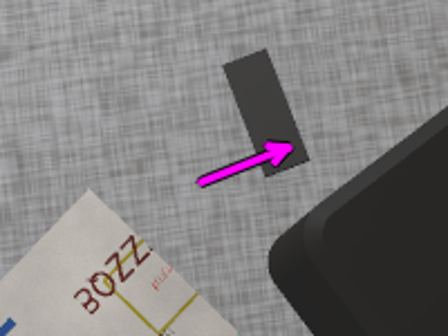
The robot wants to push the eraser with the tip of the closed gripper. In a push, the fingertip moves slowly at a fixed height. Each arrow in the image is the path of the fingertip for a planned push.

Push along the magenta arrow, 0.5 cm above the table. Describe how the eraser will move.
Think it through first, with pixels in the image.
The push goes from (201, 182) to (287, 147).
In the image, it goes mostly right.
The center of mass is at (266, 113).
The push's line passes below the center of mass.
Pushing right, below the center of mass, turns it counterclockwise.
Answer: It slides, and turns counterclockwise by about 35° (seen from above).
